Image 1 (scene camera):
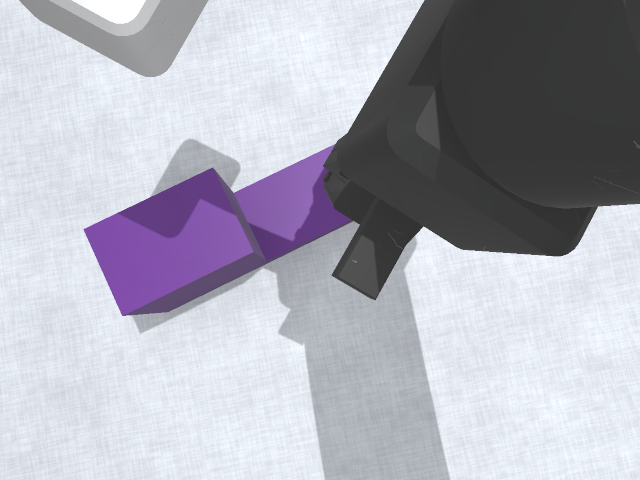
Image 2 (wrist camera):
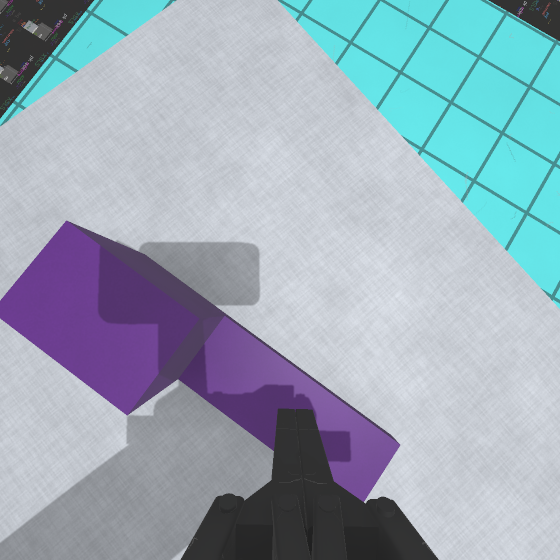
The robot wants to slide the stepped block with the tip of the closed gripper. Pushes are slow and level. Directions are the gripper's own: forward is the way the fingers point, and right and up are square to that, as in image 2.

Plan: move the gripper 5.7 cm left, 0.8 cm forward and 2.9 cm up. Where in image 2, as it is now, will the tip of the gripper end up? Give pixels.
(162, 355)

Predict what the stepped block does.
It slides along with almost no turn.

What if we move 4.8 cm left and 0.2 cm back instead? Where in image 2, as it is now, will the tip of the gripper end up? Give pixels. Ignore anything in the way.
(175, 434)

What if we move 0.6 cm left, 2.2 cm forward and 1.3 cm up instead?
(279, 379)
